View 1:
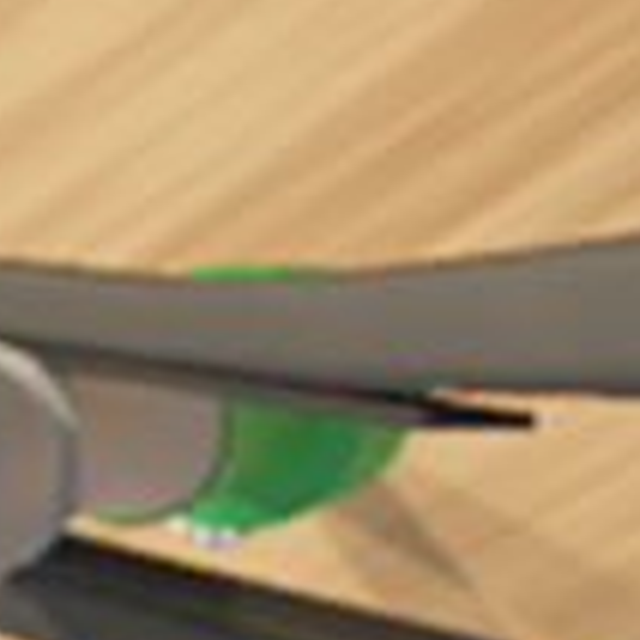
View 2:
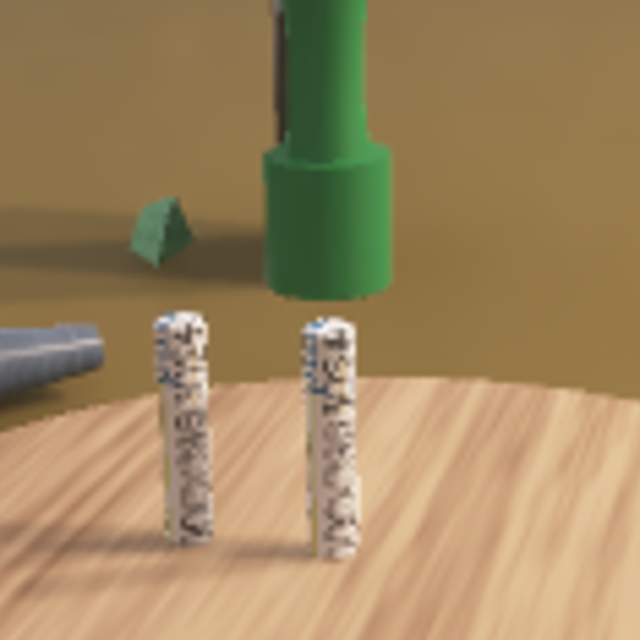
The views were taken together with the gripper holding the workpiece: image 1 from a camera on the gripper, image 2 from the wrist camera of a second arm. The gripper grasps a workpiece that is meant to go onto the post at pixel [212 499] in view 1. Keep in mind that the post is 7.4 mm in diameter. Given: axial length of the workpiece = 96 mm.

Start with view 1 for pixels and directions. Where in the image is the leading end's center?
[295, 382]

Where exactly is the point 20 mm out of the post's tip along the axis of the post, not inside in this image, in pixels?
[134, 530]

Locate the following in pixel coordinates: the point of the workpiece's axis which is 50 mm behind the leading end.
[66, 435]

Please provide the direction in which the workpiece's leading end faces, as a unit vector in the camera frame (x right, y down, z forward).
[0.46, 0.00, 0.89]

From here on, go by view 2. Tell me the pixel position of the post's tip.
[328, 326]

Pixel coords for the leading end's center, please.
[328, 283]

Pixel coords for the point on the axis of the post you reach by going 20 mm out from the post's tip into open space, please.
[326, 189]

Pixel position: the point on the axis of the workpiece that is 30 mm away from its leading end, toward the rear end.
[325, 61]

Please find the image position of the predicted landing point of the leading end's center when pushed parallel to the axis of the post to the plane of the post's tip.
[330, 354]

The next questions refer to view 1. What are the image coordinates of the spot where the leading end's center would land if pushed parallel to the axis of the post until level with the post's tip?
[327, 374]

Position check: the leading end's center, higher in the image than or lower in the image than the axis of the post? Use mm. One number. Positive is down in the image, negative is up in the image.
-10

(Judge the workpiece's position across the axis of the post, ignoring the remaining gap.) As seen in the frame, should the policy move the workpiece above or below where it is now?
Below

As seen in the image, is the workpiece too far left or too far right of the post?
Too far right

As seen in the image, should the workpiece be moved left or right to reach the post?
Left

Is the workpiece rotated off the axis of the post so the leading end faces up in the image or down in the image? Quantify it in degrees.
0 degrees
